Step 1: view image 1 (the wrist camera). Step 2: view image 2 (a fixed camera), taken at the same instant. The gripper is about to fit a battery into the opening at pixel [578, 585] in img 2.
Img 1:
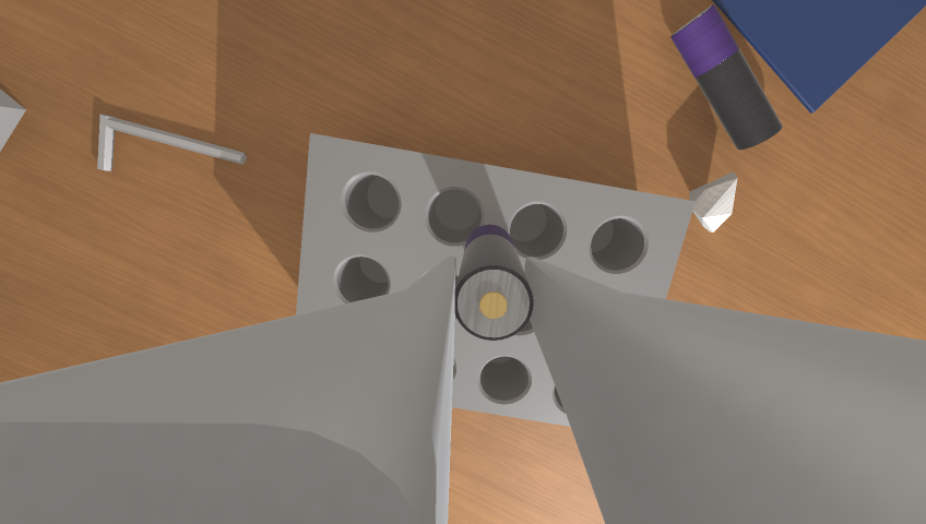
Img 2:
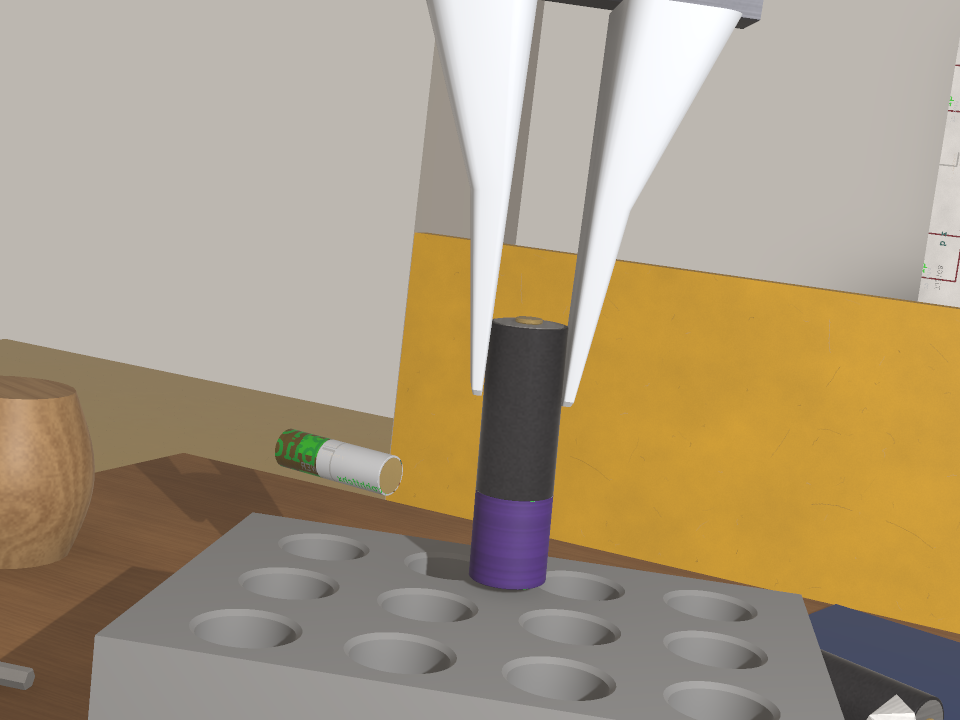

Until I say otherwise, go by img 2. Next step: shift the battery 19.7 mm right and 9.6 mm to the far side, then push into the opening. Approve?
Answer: Yes. It's already straight, so go ahead.
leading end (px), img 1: (489, 248)
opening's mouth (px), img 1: (537, 231)
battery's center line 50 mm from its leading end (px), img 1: (491, 282)
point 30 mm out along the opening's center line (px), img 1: (551, 243)
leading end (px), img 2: (507, 577)
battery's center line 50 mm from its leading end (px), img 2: (522, 397)
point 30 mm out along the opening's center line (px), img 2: (592, 480)
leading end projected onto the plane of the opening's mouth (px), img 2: (506, 585)
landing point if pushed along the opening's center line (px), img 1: (489, 247)
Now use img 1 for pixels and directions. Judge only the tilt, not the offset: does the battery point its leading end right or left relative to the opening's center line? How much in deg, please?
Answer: right, 2°
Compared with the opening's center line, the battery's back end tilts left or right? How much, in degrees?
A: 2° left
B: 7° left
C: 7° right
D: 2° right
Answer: A
